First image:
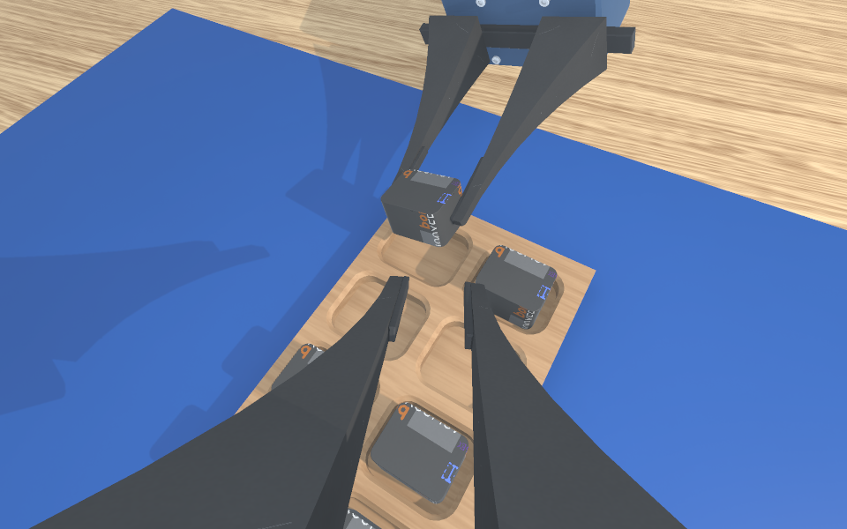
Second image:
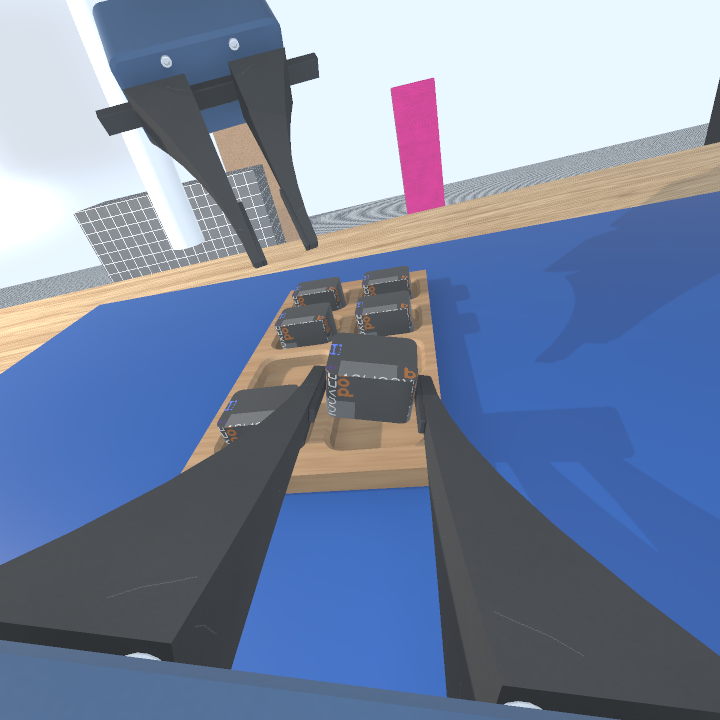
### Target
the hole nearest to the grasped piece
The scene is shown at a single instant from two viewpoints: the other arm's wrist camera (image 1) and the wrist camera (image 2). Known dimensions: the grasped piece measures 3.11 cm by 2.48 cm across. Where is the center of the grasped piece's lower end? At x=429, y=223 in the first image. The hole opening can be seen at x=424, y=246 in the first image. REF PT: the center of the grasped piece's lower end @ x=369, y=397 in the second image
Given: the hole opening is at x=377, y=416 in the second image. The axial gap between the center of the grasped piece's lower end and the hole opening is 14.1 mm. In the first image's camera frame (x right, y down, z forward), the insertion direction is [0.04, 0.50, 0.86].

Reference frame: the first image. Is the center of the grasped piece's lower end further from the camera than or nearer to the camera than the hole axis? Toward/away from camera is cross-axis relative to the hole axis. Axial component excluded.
Further
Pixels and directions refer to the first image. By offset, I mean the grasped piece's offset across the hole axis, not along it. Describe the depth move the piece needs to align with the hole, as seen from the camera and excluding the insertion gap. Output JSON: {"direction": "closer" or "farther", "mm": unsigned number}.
{"direction": "closer", "mm": 4.2}
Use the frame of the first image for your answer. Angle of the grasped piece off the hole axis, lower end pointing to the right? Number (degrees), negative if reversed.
10
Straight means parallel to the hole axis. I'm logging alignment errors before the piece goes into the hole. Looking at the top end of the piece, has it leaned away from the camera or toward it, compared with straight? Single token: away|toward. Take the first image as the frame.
away
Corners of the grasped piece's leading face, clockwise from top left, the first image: x=416, y=200, x=469, y=213, x=443, y=249, x=389, y=232
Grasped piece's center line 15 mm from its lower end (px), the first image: x=422, y=199
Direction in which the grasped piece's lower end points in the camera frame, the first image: [0.21, 0.65, 0.73]
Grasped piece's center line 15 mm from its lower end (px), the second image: x=372, y=366
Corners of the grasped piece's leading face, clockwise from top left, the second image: x=334, y=372, x=410, y=379, x=410, y=424, x=324, y=416
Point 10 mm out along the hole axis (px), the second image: x=372, y=397
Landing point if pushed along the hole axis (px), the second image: x=376, y=424
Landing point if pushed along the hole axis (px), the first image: x=429, y=239
